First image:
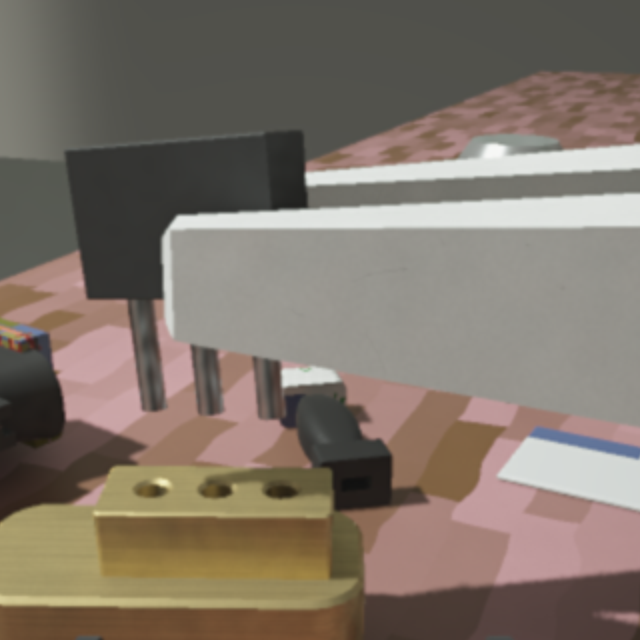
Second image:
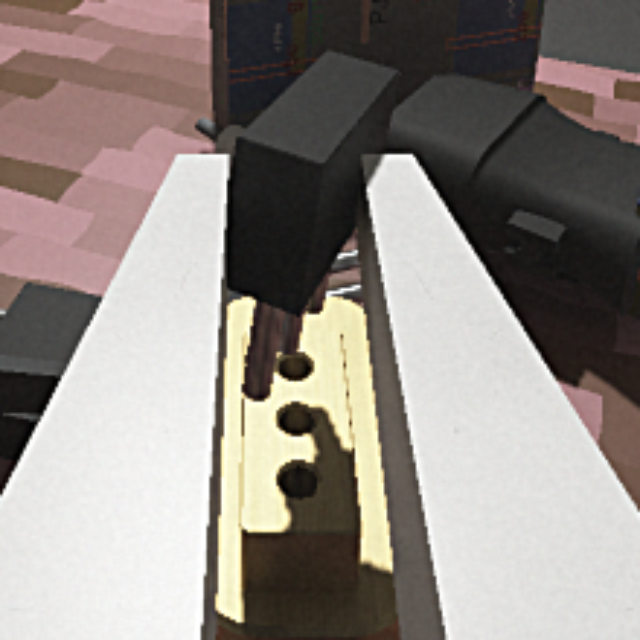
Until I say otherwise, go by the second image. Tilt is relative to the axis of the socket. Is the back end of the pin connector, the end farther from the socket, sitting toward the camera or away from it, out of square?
Away from it
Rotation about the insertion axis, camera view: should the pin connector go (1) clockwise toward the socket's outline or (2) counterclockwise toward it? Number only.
2
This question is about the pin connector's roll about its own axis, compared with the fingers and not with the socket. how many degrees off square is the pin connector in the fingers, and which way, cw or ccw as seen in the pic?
23° cw
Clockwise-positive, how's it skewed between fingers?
+23°
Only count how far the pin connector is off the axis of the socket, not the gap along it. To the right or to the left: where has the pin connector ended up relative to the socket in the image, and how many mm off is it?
To the left, 2.1 mm
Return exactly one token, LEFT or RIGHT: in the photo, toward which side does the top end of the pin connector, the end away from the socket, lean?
RIGHT
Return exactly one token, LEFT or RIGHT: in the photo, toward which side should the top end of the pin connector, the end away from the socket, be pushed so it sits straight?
LEFT
